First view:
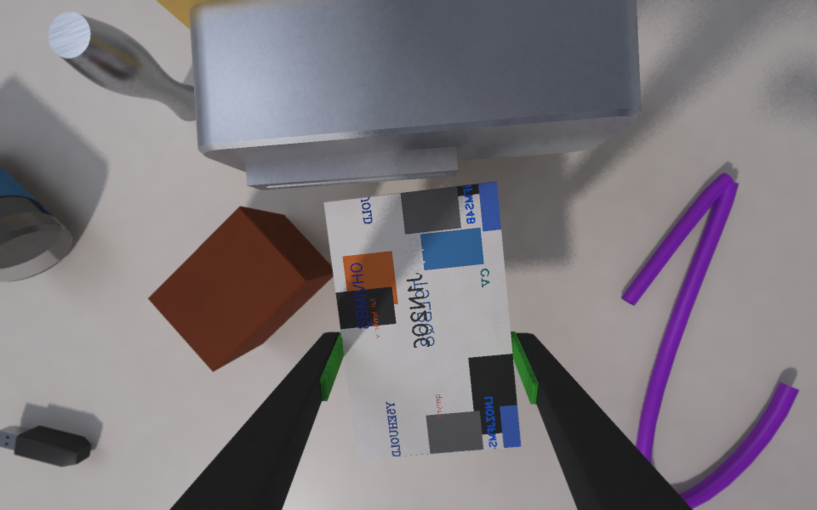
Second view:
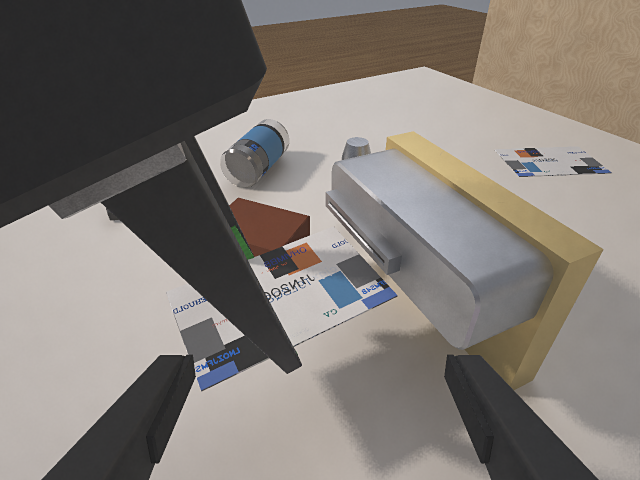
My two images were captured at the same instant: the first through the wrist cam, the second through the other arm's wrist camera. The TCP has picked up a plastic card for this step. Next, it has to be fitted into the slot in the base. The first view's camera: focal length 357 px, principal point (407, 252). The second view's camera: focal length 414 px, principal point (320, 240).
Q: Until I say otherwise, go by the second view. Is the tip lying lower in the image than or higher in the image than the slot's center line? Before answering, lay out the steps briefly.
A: Tip at (362, 258), slot at (353, 229)
Gap along the axis ≈ 3.8 mm
Pushed straight in, it lands at (369, 255)
Its miss has a component of 29.9 px down in the image
Scale that way ≈ 2.08 px/mm
Offset = 29.9 / 2.08 = 14.4 mm
Final answer: lower
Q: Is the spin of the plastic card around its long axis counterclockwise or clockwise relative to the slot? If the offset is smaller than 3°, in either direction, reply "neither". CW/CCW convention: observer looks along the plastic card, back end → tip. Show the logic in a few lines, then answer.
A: Across its tip, its midline runs from (335, 228) to (395, 293)
Matched to the slot, that would run from (335, 229) to (395, 292)
So it's rolled about 2° clockwise
Final answer: neither
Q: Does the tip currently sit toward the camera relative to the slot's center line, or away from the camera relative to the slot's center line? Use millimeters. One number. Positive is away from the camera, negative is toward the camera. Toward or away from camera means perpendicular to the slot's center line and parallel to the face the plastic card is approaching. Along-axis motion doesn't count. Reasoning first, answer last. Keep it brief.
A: The second view: tip at (362, 258), slot at (353, 229)
The first view: tip at (409, 191), slot at (353, 180)
Let g be the gap along the axis, d the offset away from the second view's camera, and s the offset downward in the second view
s ≈ 14.4 mm
In the second view it looks -0.5 mm out along the axis: 0.91 g + 0.41 d - 0.02 s = -0.5
In the first view it looks 17.0 mm across the axis (right is positive): -0.56 d + 0.83 s = 17.0
Solving: g = 3.8 mm, d = -9.0 mm
Final answer: -9.0
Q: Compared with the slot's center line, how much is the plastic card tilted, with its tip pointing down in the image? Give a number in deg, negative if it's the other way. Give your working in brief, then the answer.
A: Tip at (362, 258)
50 mm back along its center line: (264, 300)
If it were straight, that would be at (261, 291)
The difference has a component of 10.2 px down in the image
At about 2.34 px/mm, that's 10.2 / 2.34 = 4.4 mm
Its back end leans asin(4.4 / 50) = 5° that way, so its tip points up in the image
Final answer: -5
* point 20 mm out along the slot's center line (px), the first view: (357, 246)
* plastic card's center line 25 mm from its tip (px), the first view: (418, 271)
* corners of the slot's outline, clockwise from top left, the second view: (329, 201), (382, 260), (382, 263), (329, 204)
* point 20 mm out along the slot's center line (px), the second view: (316, 240)
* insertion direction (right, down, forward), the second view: [0.90, -0.27, 0.34]
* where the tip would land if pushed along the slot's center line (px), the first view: (408, 179)
